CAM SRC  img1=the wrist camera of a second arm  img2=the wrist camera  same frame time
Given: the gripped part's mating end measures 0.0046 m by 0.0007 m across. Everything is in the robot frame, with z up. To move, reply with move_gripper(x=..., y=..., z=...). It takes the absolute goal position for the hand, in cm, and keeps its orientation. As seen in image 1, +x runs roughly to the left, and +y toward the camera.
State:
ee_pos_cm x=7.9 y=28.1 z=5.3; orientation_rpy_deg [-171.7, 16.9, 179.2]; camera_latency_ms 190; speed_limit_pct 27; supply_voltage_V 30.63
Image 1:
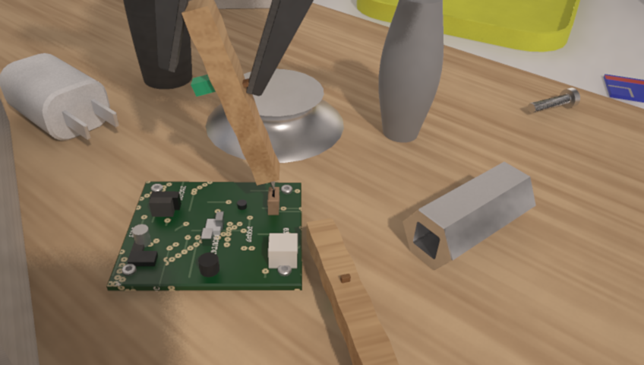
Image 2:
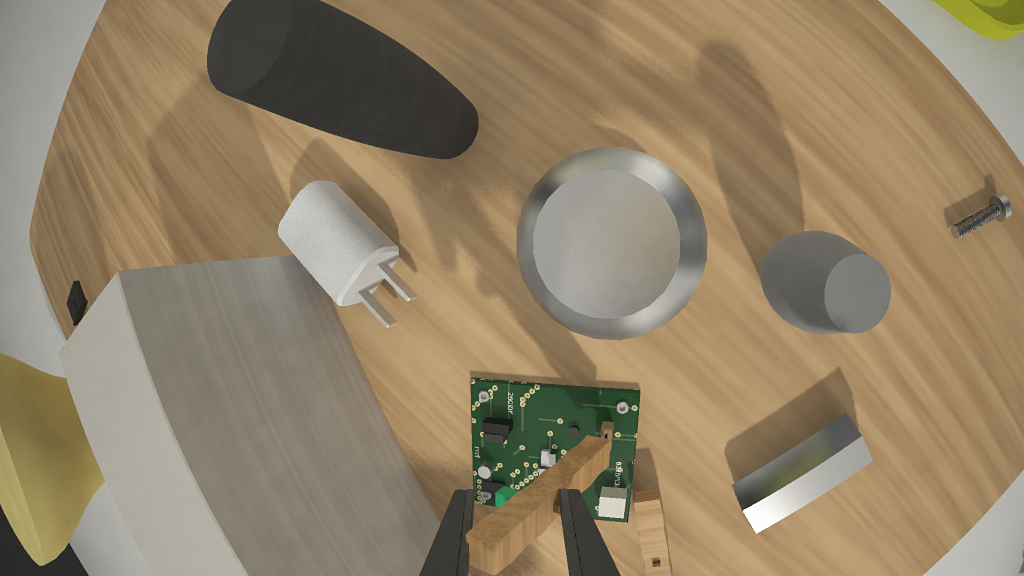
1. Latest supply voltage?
30.63 V
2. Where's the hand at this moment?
x=7.9 y=28.1 z=5.3
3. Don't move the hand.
move_gripper(x=7.9, y=28.1, z=5.3)
